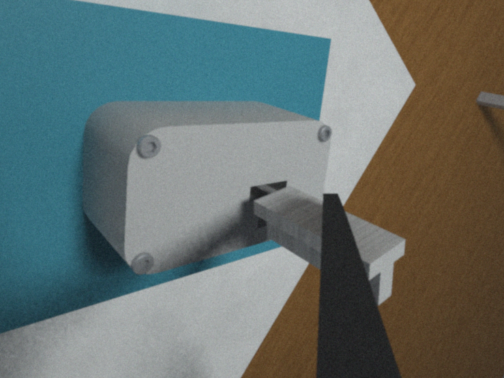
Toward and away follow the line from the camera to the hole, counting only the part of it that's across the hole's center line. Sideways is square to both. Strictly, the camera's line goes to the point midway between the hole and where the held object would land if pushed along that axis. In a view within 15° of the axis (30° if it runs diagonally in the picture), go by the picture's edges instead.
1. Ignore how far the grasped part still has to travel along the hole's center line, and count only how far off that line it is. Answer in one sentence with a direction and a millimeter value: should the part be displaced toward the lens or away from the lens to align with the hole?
It should be displaced 2.1 mm away from the lens.
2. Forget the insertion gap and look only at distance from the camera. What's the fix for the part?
Move it away from the camera.
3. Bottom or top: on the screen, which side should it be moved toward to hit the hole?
top
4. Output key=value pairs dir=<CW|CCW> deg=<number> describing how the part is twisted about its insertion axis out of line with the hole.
dir=CCW deg=10.0
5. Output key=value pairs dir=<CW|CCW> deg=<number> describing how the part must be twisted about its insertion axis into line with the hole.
dir=CW deg=10.0
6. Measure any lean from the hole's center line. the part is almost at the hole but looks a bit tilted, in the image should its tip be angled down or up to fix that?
its tip should be angled up.
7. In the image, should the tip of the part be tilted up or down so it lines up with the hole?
up
